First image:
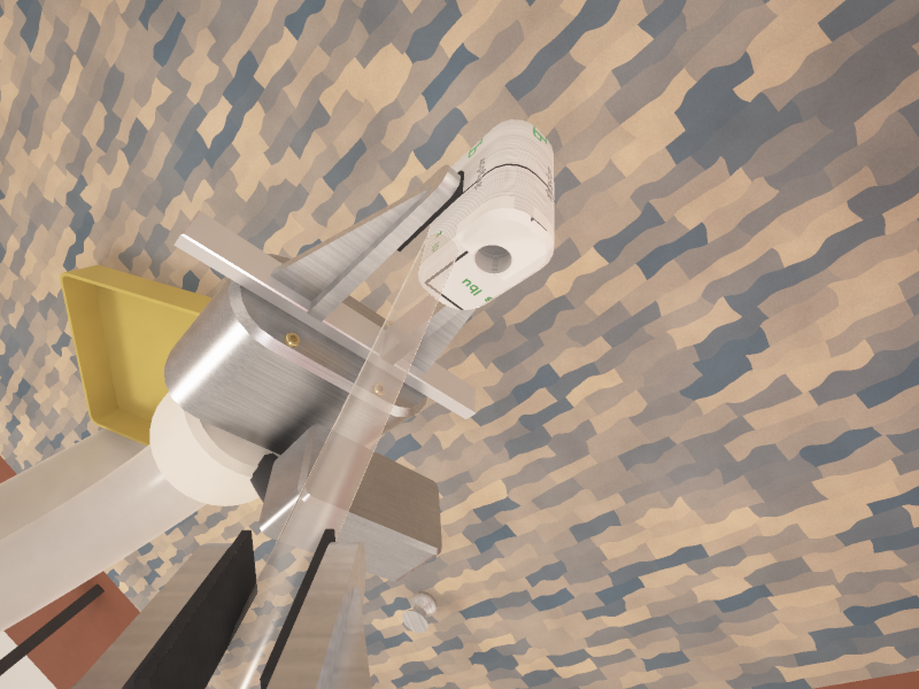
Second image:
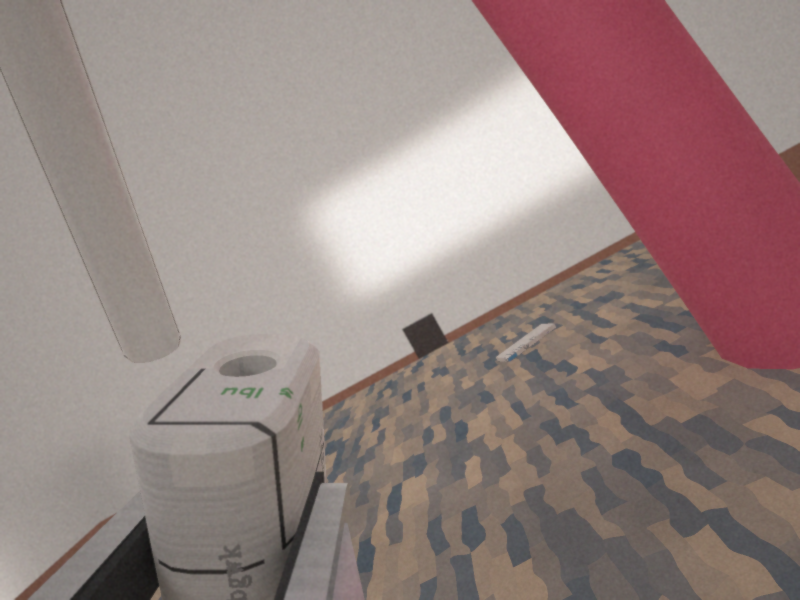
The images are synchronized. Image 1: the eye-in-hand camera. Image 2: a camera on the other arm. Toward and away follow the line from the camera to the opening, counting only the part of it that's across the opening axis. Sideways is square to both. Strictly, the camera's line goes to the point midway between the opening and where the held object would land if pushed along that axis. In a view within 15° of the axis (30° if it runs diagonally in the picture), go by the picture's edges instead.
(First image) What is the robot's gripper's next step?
Swing the gripped sample tube's back end 10° right and 5° toward the camera, pivoting on its leading end. Move the gripped sample tube 12.4 mm right and 5.3 mm away from the camera. Then guide it straight in.

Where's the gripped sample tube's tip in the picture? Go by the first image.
(442, 246)

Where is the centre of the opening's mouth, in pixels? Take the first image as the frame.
(492, 261)

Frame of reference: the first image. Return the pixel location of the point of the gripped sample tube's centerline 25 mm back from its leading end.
(403, 330)

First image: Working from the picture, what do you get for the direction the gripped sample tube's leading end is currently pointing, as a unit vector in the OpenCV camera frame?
[0.29, -0.78, 0.55]

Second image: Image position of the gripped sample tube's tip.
(154, 349)

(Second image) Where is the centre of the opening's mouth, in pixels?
(248, 362)

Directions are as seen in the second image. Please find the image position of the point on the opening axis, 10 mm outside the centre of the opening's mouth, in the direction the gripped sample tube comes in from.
(241, 304)

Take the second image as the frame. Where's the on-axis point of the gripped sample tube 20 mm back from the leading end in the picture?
(105, 224)

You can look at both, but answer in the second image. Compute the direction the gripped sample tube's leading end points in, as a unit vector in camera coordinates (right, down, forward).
[0.08, 0.89, 0.45]

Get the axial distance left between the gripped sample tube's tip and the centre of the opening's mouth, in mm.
3.7

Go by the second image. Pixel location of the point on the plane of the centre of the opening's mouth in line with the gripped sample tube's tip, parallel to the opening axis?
(158, 371)

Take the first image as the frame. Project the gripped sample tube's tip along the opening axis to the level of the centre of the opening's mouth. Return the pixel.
(444, 236)

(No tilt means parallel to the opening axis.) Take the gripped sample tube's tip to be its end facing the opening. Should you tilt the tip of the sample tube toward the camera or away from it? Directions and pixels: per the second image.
toward

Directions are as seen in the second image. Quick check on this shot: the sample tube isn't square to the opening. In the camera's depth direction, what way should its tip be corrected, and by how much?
Toward the camera, 7°
